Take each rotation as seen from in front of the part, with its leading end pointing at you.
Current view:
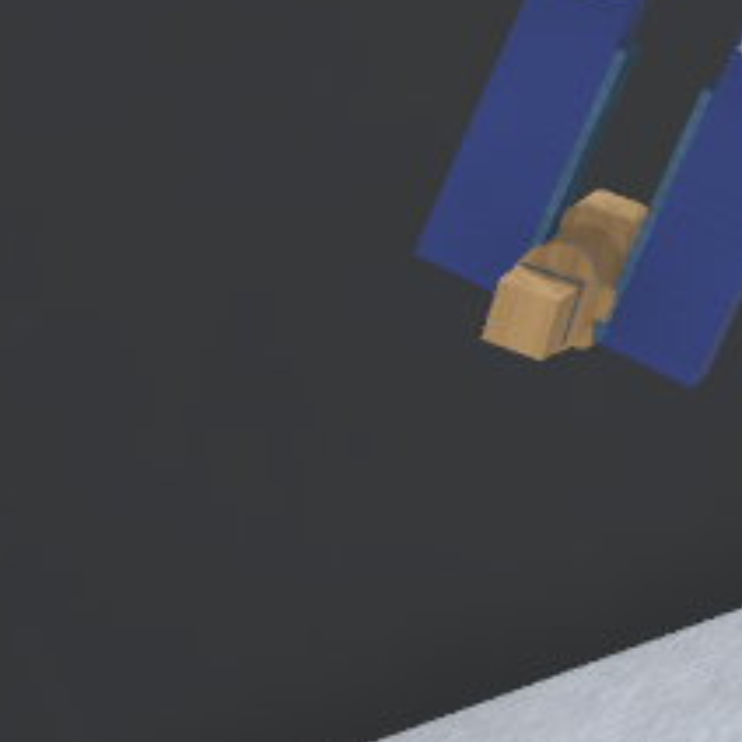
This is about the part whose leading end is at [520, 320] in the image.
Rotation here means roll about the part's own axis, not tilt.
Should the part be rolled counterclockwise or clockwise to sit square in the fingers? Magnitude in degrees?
6° clockwise
